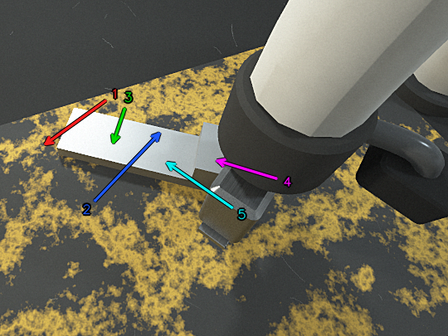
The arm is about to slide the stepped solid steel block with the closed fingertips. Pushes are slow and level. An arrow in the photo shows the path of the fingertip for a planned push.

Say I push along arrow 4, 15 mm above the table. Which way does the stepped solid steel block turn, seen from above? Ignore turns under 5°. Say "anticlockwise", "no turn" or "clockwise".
no turn
